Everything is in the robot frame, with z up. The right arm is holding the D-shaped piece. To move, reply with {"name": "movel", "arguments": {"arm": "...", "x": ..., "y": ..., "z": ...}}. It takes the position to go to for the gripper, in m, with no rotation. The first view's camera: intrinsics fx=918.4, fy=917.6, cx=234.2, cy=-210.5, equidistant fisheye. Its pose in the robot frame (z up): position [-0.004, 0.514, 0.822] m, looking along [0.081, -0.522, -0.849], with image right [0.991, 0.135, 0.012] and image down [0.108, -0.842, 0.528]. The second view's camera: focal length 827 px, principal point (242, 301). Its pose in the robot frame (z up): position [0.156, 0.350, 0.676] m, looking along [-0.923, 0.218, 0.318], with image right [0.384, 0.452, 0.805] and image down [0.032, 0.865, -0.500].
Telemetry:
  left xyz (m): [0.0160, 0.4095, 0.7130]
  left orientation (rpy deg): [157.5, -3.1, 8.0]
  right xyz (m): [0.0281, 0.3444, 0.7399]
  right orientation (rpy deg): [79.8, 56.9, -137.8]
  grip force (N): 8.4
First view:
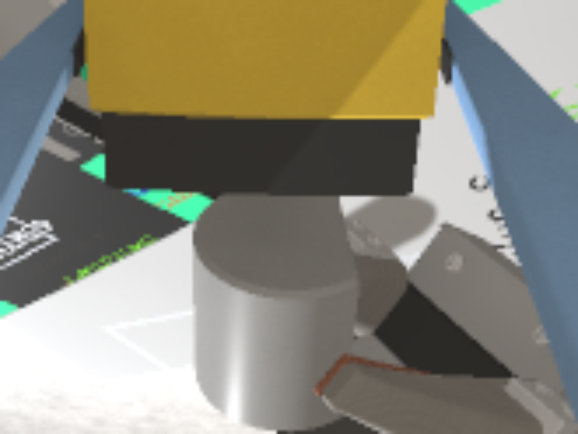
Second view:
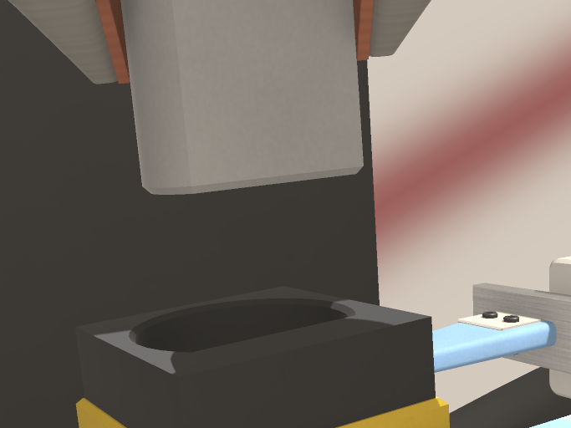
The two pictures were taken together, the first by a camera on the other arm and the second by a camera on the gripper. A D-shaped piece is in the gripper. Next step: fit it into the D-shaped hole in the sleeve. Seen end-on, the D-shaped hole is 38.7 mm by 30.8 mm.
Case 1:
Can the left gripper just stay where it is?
{"name": "movel", "arguments": {"arm": "left", "x": 0.0160, "y": 0.4095, "z": 0.7130}}
